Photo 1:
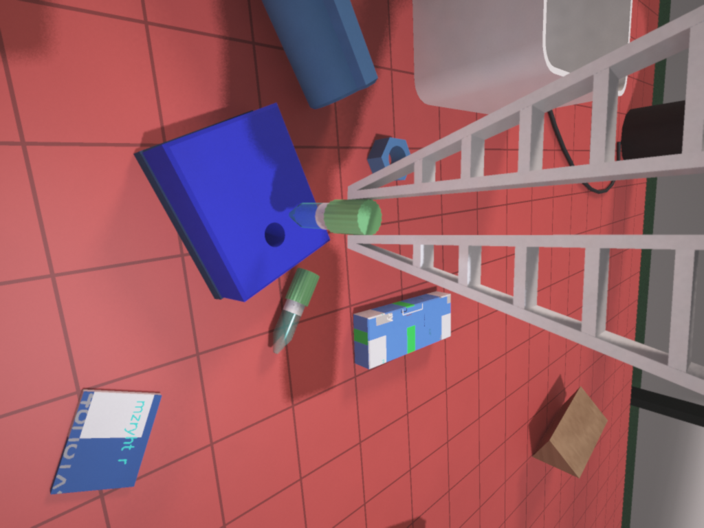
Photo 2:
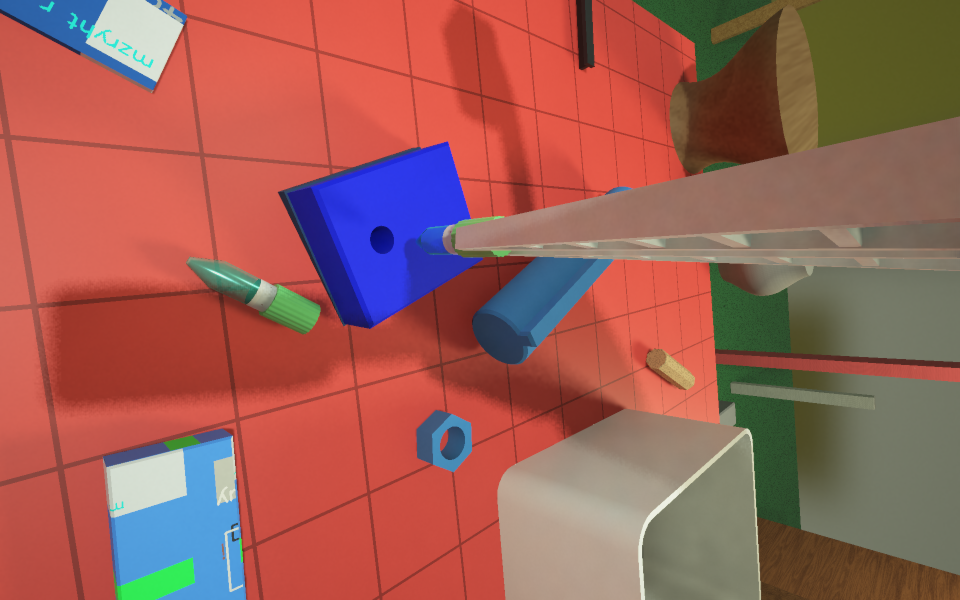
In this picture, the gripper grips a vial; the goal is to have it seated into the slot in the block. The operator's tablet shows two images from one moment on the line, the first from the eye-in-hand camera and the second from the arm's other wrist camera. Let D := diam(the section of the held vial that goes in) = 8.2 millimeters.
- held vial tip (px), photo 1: (291, 214)
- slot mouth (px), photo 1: (275, 234)
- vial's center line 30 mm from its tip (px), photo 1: (353, 217)
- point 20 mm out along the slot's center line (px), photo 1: (310, 234)
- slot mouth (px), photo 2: (382, 239)
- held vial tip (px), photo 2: (418, 241)
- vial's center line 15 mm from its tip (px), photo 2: (448, 239)
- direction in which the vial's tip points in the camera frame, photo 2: [-0.67, -0.06, 0.74]
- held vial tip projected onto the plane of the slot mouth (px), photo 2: (400, 242)
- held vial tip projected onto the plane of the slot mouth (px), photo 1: (275, 215)
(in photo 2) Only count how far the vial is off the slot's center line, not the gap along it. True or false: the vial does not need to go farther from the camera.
True
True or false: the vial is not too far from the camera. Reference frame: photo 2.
False
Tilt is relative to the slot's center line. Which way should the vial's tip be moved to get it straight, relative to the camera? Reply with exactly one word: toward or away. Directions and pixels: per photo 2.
toward
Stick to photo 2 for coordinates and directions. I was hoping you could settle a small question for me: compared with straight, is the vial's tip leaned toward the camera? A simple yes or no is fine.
No
